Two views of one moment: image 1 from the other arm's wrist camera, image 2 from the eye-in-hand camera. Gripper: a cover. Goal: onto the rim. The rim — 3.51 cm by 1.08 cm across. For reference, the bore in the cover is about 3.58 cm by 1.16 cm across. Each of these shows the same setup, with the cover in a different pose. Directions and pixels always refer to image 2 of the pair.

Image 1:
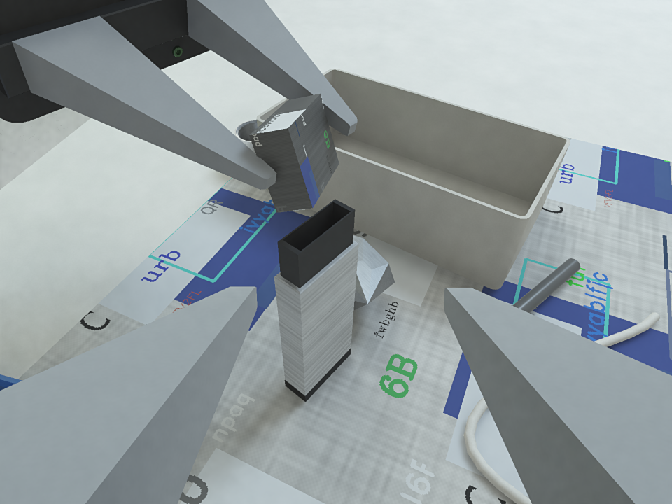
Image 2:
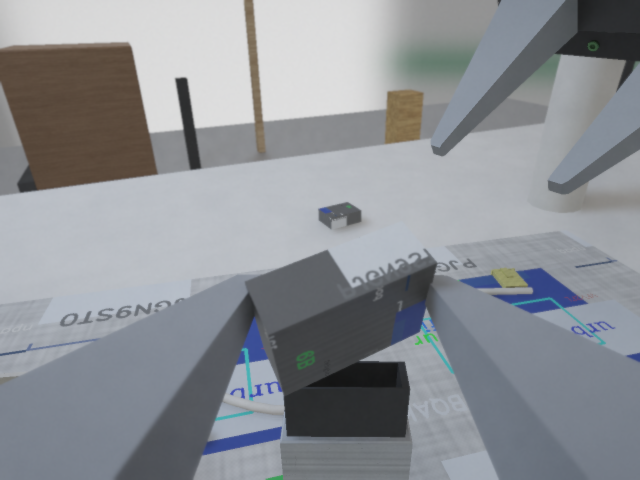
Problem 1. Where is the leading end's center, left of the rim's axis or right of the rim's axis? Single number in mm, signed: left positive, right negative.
+1.0
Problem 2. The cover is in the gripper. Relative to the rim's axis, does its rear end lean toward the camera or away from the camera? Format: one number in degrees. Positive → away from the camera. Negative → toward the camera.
-21
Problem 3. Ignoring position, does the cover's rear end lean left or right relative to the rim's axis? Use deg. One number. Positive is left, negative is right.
0
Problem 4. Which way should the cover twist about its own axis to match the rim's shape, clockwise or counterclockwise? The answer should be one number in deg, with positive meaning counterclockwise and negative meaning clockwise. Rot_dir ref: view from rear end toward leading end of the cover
-26
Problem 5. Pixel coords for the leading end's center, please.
(342, 340)
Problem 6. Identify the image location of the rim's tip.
(346, 374)

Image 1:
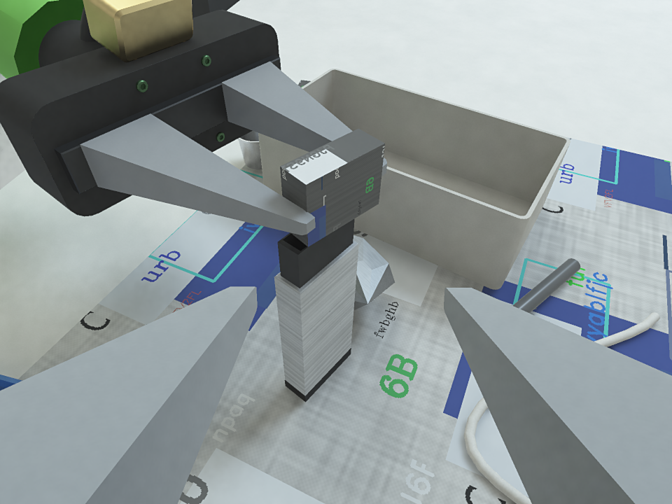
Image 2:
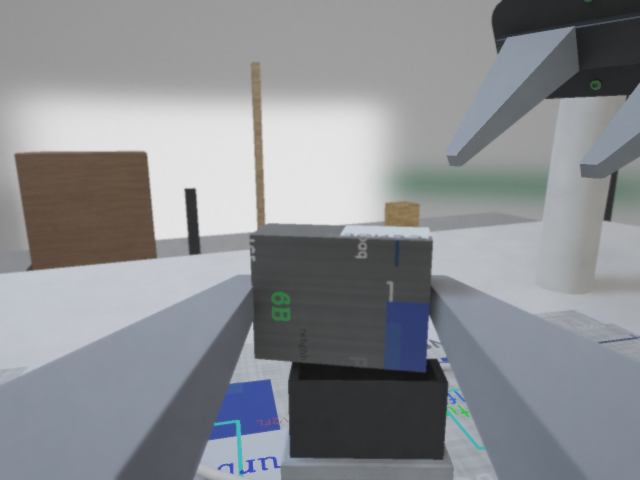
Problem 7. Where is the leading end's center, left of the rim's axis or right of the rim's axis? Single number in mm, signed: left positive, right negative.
+5.9
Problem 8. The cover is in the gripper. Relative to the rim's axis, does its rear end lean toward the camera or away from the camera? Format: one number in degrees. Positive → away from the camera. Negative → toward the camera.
0
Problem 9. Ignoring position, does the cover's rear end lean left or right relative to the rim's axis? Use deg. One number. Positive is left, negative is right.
0
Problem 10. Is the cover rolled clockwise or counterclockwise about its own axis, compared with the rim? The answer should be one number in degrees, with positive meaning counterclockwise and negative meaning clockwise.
-8
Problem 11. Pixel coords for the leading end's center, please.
(341, 351)
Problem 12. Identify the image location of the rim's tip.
(366, 369)

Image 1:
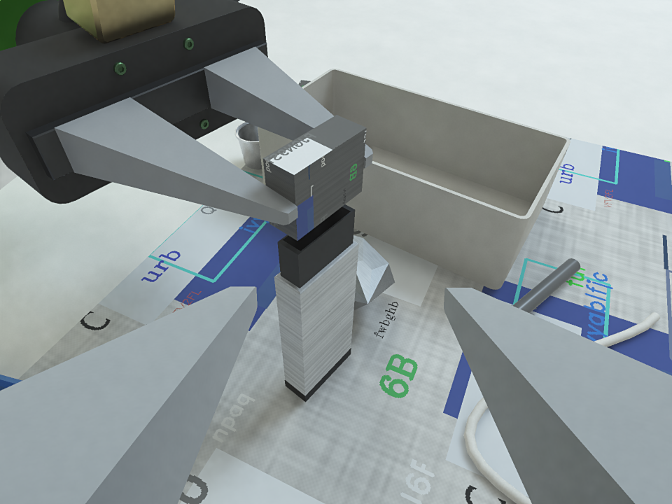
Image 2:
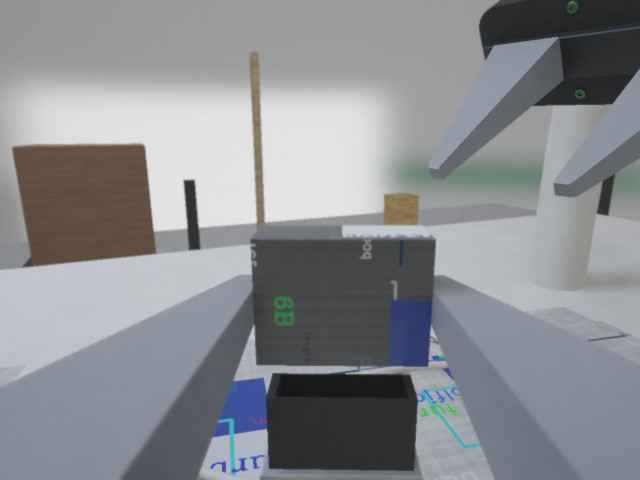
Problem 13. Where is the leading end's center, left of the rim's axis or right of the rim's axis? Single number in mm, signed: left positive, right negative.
0.0
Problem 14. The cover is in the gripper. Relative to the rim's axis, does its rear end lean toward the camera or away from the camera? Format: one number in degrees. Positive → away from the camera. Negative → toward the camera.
0
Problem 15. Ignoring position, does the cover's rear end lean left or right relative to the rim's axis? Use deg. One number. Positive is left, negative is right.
0
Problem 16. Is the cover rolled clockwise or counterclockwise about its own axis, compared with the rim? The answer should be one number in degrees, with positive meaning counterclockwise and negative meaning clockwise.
0
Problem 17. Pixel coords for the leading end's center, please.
(341, 351)
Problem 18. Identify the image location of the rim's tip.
(341, 385)

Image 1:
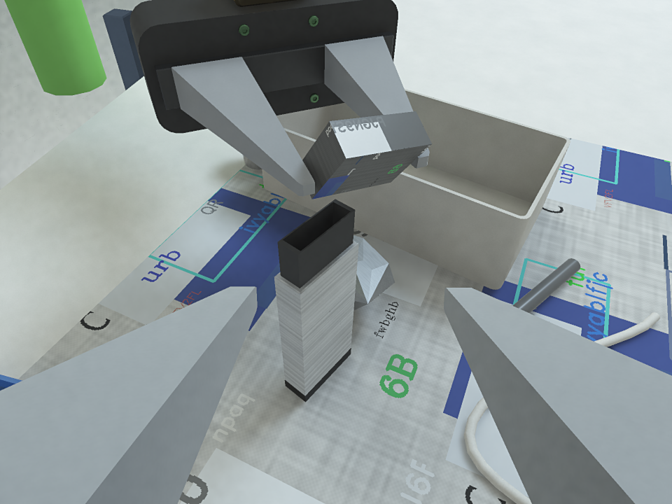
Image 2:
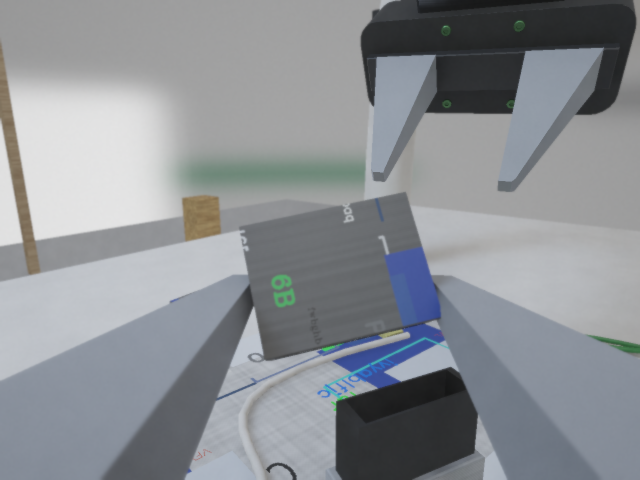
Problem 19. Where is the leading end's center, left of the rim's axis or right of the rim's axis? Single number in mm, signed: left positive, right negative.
+13.5
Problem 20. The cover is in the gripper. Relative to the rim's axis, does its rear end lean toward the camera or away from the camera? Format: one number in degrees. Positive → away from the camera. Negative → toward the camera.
+27
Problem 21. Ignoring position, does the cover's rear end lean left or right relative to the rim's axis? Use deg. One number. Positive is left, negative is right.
+17
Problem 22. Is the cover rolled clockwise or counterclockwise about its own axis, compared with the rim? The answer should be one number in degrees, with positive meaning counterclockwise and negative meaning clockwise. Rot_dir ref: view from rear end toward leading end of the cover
-20
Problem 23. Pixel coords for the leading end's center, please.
(352, 340)
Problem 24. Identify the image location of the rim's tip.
(410, 393)
